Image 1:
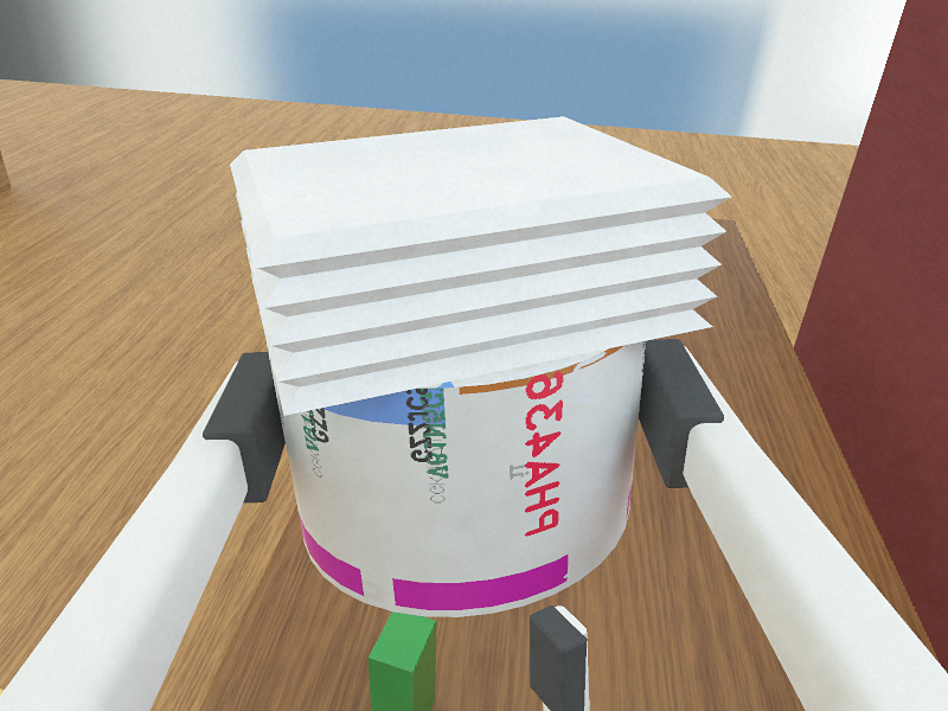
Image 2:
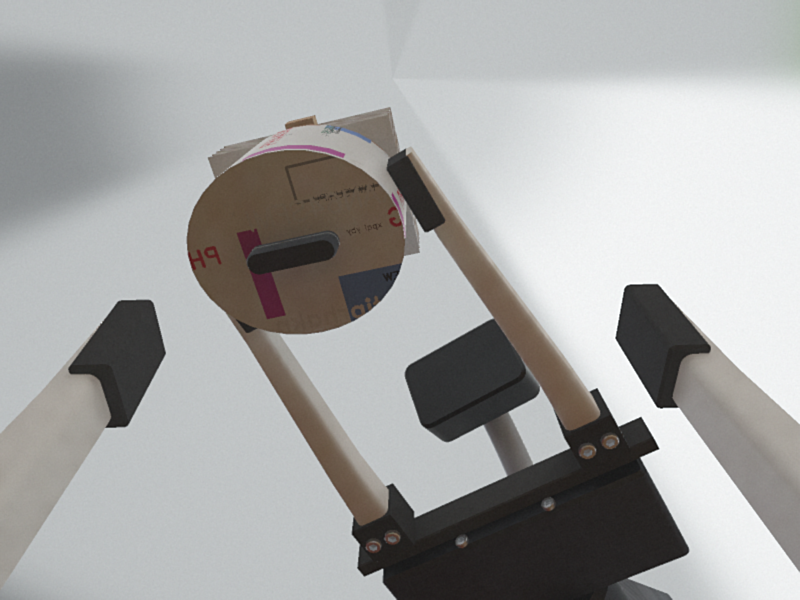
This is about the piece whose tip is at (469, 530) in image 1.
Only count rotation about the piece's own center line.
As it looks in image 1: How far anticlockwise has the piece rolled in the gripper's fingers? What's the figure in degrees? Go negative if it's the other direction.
+18
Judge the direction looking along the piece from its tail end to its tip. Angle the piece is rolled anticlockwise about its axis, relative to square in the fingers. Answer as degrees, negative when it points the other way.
+18
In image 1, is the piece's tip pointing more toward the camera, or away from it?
away
